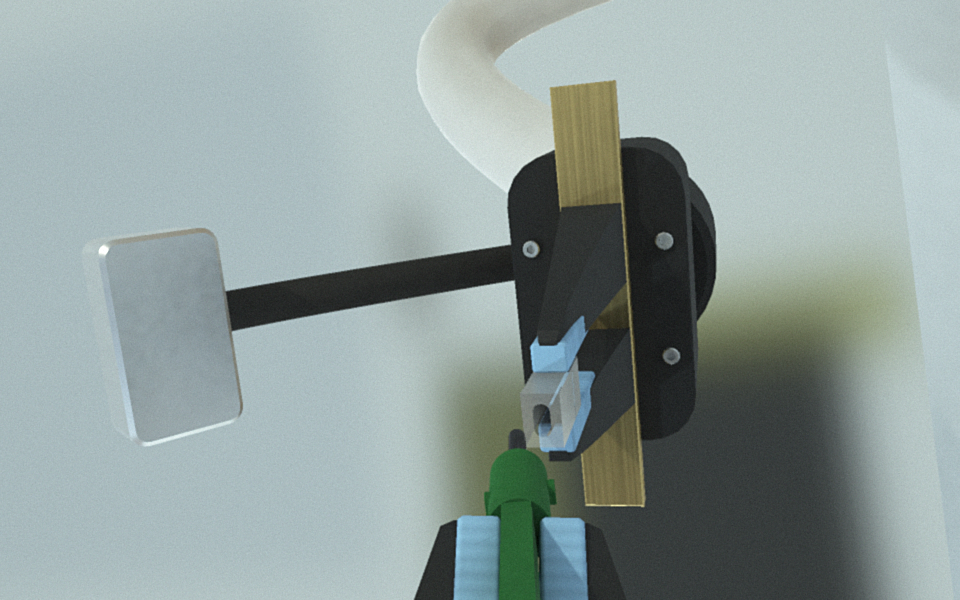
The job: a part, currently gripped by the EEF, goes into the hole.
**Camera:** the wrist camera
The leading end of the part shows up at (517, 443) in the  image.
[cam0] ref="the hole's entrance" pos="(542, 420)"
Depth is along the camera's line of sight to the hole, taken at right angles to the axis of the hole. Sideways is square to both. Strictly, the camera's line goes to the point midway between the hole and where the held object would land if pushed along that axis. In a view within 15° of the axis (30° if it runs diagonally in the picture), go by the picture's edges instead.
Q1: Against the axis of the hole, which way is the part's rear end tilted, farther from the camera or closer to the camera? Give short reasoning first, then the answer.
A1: Tip at (517, 443)
30 mm back along its center line: (519, 523)
If it were straight, that would be at (476, 521)
The difference has a component of 16.5 px closer to the camera
At about 5.89 px/mm, that's 16.5 / 5.89 = 2.8 mm
Its rear end leans asin(2.8 / 30) = 5° that way, so its tip points farther from the camera
So: closer

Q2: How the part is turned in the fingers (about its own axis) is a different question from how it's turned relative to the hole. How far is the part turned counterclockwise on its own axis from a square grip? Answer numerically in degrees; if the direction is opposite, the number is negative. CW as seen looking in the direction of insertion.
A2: +8

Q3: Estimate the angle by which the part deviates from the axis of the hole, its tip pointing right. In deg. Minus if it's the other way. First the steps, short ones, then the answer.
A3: Tip at (517, 443)
30 mm back along its center line: (519, 523)
If it were straight, that would be at (476, 521)
The difference has a component of 39.3 px right
At about 6.78 px/mm, that's 39.3 / 6.78 = 5.8 mm
Its rear end leans asin(5.8 / 30) = 11° that way, so its tip points left
So: -11

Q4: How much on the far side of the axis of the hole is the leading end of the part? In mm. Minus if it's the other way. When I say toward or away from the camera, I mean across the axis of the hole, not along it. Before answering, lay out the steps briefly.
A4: Tip at (517, 443), hole at (542, 420)
Gap along the axis ≈ 10.4 mm
Pushed straight in, it lands at (529, 422)
Its miss has a component of 7.2 px farther from the camera
Scale that way ≈ 4.77 px/mm
Offset = 7.2 / 4.77 = 1.5 mm
So: +1.5
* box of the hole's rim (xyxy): [532, 404, 551, 437]
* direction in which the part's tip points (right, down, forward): [0.03, -0.24, 0.97]
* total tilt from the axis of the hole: 12°
